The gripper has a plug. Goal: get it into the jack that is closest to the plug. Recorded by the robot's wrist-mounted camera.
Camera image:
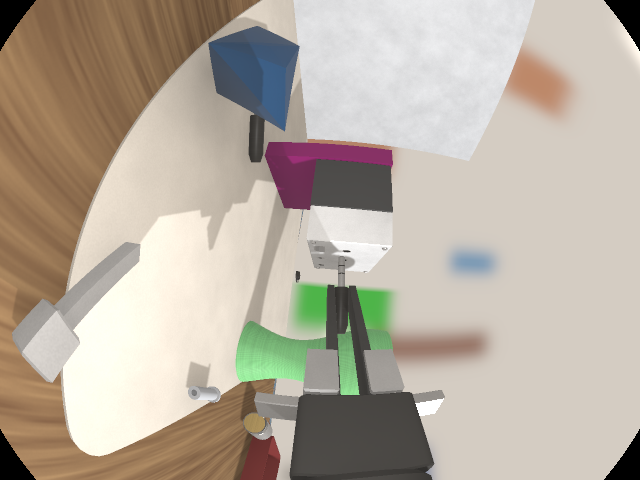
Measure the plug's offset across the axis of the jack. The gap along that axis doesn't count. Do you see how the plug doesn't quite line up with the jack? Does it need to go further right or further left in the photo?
It needs to go further right.
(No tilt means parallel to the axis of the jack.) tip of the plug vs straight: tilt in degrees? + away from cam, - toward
+8°
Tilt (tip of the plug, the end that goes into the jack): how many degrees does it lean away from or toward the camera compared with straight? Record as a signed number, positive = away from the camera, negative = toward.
8°
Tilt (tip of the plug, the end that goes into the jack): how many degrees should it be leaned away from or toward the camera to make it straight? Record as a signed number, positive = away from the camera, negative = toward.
-8°
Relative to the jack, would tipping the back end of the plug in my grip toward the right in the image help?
No
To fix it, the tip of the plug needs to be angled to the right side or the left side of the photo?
It needs to be angled to the right side.
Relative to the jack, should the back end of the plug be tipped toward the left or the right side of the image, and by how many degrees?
Toward the left side, 4 degrees
